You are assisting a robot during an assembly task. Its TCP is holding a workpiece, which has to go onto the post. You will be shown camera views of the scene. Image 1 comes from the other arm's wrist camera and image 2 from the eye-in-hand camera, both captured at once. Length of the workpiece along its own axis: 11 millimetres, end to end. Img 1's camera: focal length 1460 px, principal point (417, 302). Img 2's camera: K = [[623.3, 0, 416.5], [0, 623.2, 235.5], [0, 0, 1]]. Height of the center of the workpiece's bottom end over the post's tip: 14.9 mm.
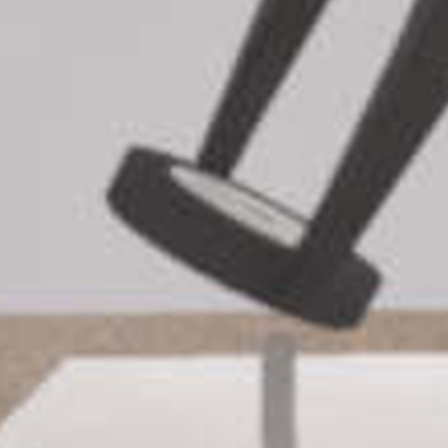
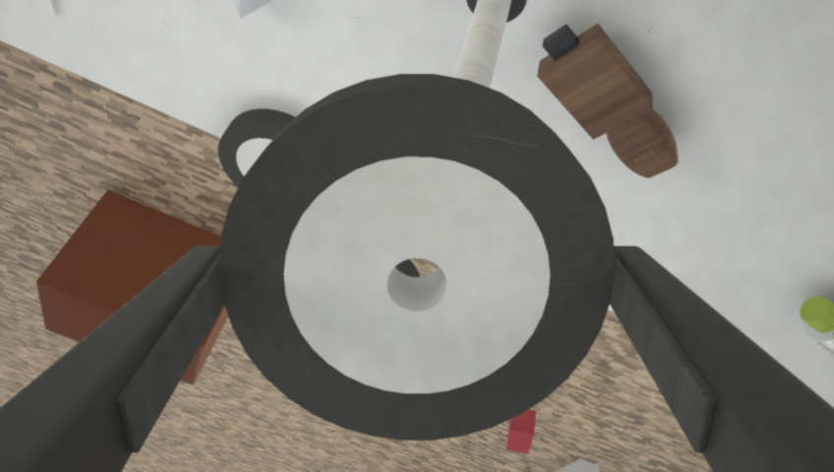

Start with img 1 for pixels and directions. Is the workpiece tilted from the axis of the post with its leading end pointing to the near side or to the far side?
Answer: Far side
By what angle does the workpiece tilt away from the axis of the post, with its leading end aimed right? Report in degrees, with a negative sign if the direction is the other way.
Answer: -28
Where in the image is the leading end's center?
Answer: (233, 261)
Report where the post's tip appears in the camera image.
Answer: (276, 335)
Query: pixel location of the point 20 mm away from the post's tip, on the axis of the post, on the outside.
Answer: (274, 234)
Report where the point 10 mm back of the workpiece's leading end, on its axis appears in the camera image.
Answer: (256, 216)
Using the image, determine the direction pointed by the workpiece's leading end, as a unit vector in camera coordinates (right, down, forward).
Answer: [-0.47, 0.87, 0.15]
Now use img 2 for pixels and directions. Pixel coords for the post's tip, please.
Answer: (451, 155)
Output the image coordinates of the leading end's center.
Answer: (416, 253)
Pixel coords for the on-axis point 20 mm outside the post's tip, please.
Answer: (425, 248)
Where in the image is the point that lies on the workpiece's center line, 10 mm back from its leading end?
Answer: (416, 282)
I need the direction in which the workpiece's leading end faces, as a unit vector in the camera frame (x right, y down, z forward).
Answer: [0.00, -0.39, 0.92]
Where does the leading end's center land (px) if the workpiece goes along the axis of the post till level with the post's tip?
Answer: (435, 188)
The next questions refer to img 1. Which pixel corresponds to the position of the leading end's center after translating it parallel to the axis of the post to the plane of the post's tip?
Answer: (235, 336)
